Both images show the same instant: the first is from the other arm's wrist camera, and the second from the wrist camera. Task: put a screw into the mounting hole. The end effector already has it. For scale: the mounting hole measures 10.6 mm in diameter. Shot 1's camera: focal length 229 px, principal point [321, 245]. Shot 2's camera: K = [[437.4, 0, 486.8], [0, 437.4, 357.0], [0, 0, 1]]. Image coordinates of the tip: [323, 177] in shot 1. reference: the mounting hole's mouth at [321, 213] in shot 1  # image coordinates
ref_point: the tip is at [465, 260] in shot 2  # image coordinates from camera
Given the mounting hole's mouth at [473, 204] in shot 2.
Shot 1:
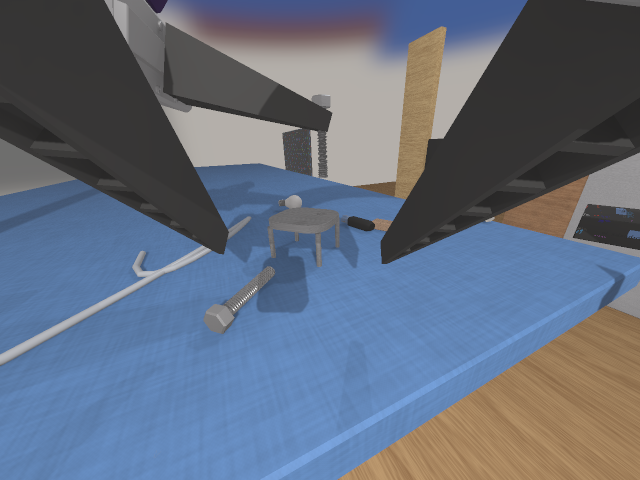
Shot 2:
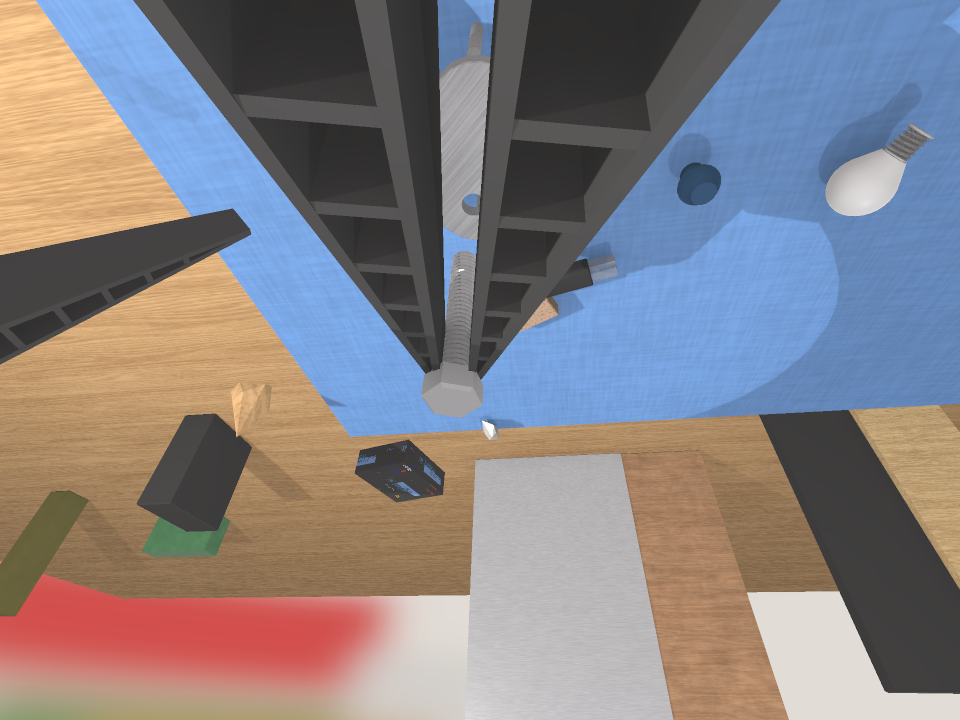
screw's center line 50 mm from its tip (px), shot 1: [321, 118]
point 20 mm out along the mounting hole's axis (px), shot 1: [320, 194]
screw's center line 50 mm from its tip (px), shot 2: [456, 358]
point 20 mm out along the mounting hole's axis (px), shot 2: [471, 230]
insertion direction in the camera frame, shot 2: [0.02, -0.76, 0.65]
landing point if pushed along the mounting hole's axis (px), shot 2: [469, 209]
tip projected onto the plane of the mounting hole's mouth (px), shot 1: [324, 214]
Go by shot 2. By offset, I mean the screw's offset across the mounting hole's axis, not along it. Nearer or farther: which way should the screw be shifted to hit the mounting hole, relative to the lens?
Nearer
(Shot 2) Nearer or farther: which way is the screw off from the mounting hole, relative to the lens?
Farther
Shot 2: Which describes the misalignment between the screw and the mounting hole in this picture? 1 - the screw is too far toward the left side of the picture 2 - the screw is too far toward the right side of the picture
1
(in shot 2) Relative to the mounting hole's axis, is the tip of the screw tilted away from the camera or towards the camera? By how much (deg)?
0°
